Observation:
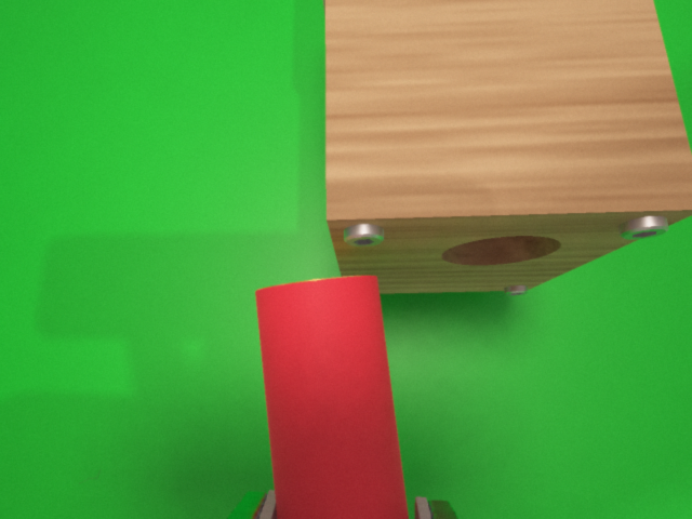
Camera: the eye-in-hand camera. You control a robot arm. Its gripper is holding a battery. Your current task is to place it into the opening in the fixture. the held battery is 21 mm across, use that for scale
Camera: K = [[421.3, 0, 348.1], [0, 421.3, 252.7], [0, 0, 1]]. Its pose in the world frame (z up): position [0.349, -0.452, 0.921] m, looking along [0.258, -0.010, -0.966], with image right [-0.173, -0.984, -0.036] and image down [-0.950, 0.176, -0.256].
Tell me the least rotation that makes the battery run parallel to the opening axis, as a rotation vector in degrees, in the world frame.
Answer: [1, 9, -6]

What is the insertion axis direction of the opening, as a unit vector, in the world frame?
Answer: [0.99, -0.16, 0.00]

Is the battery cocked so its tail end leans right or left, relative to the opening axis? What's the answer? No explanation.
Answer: Right

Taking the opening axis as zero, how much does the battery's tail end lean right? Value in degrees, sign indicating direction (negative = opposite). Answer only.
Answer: +4.6

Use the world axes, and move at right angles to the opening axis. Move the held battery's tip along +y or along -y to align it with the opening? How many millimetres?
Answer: -y, 34.3 mm

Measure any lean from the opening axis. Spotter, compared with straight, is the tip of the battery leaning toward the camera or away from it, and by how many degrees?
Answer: Toward the camera, 9.3°

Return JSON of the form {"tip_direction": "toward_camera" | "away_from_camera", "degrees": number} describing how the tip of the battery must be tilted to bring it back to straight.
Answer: {"tip_direction": "away_from_camera", "degrees": 9.3}

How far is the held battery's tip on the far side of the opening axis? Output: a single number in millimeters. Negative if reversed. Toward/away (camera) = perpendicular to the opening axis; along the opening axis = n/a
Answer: -13.4

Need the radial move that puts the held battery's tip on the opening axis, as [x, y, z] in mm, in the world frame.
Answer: [-5.4, -34.3, -9.2]

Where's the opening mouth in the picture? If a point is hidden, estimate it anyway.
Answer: [498, 252]

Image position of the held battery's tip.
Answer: [316, 282]

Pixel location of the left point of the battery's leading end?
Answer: [259, 290]

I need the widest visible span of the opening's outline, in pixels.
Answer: 120 px

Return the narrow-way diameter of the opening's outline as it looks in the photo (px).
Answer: 27 px

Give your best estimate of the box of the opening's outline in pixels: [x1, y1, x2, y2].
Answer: [441, 235, 561, 265]

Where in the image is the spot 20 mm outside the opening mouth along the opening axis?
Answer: [510, 357]

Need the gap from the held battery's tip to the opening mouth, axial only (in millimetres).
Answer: 6.9 mm

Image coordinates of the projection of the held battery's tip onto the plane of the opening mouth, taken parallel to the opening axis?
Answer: [316, 244]
